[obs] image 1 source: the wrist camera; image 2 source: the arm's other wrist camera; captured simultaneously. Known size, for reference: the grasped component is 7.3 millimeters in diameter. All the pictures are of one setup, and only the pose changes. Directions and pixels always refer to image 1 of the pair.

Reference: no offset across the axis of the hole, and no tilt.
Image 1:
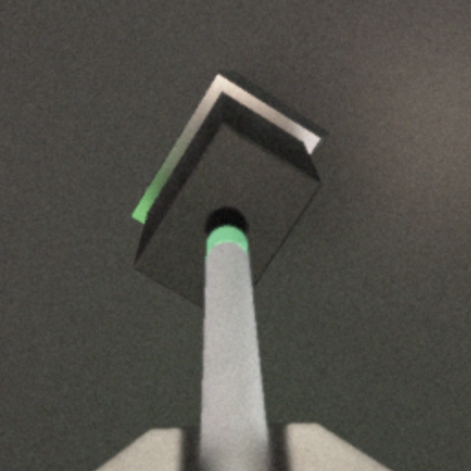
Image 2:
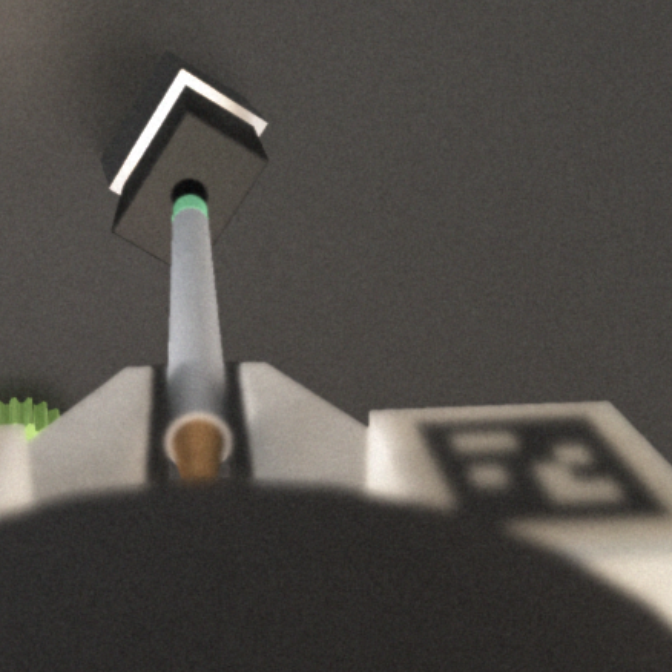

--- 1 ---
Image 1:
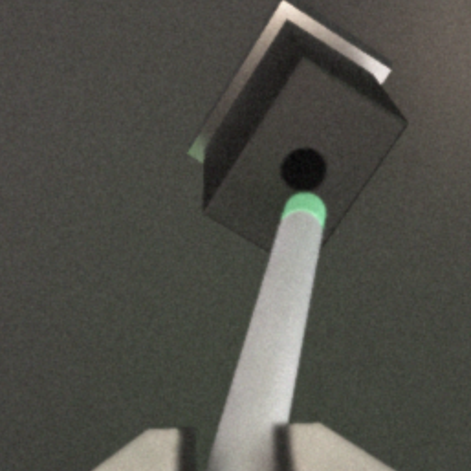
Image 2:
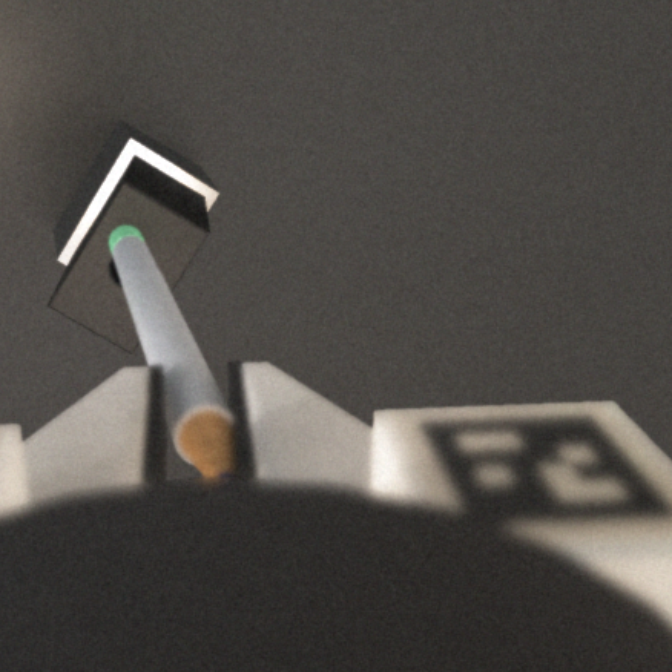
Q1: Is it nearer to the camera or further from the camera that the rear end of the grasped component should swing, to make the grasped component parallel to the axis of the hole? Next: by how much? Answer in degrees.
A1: 2 deg further
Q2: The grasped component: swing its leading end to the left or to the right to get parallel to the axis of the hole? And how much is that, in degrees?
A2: 8 deg left
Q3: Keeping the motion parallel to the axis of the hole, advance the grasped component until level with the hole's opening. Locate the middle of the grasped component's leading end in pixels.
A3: [304, 208]
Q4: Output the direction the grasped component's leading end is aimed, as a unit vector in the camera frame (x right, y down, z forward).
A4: [0.13, -0.37, 0.92]

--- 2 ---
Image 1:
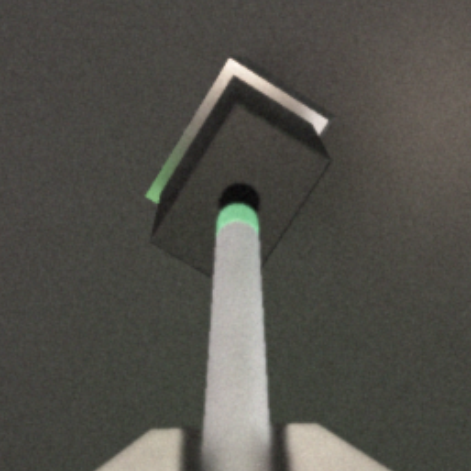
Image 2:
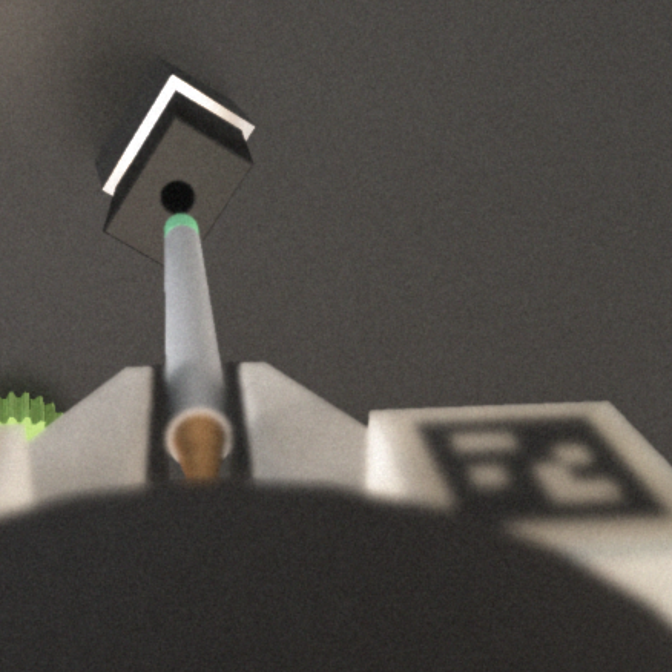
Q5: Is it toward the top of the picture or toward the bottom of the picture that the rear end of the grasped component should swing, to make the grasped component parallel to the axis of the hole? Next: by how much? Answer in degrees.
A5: 3 deg up
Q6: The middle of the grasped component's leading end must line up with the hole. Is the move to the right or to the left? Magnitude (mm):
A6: 0.8 mm right
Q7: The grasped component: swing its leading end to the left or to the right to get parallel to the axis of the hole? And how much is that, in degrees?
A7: 1 deg left
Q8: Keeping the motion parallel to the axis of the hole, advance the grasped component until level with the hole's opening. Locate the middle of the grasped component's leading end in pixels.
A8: [235, 195]
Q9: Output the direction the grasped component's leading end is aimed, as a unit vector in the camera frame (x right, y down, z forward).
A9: [0.00, -0.35, 0.94]

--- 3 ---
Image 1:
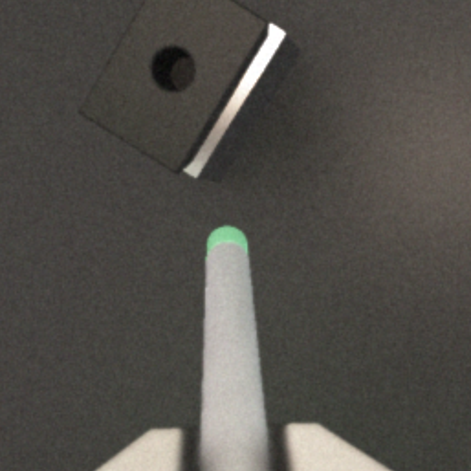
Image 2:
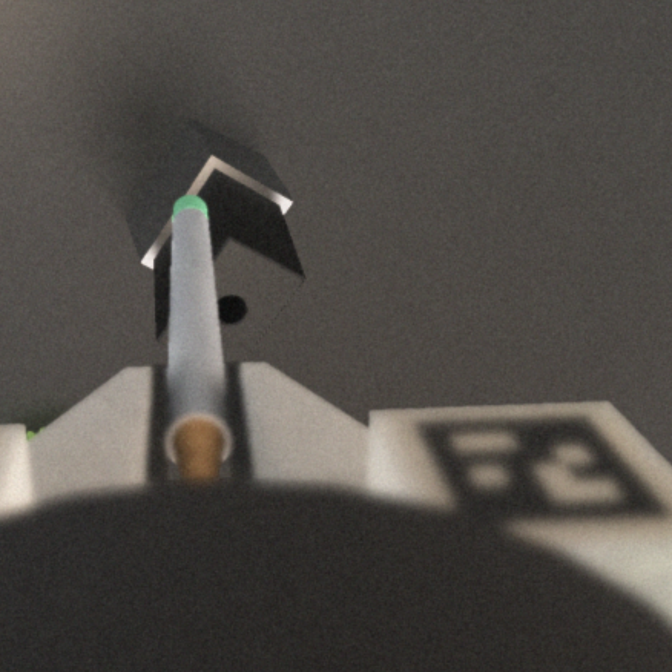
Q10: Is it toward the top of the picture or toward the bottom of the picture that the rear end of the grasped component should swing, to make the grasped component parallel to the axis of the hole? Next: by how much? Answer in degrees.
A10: 8 deg up
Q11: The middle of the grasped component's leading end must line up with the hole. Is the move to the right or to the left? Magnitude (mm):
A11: 10.5 mm left
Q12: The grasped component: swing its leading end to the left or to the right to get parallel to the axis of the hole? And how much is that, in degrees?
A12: 2 deg right
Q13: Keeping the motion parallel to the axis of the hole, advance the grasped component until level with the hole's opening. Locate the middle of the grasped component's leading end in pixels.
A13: [228, 237]
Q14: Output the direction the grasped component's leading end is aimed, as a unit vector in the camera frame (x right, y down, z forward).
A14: [-0.02, -0.30, 0.95]

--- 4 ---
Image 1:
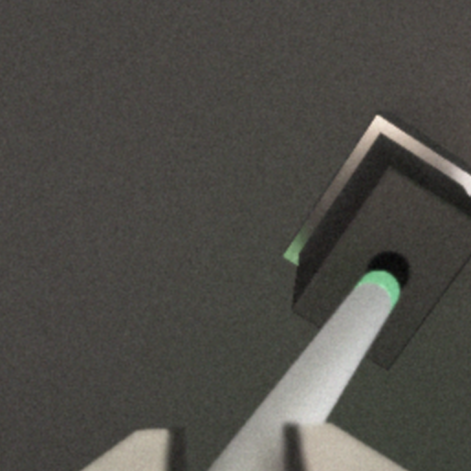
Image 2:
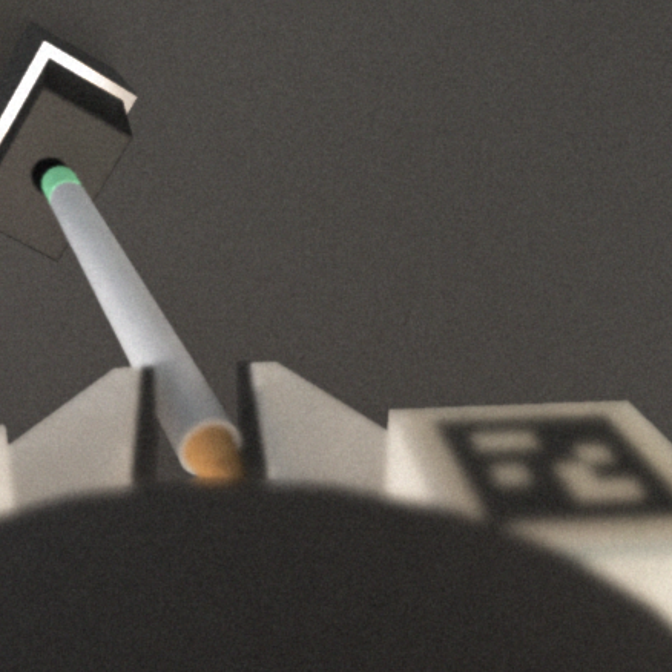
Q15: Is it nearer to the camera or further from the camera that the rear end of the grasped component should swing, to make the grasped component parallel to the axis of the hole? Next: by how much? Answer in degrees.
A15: 5 deg further
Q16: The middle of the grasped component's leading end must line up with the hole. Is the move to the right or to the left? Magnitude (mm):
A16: 2.1 mm right
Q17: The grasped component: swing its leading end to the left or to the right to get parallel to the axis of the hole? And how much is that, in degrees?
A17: 10 deg left
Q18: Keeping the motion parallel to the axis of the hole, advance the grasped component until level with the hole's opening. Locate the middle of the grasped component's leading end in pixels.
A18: [378, 277]
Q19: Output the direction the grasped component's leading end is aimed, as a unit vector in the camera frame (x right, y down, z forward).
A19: [0.27, -0.21, 0.94]
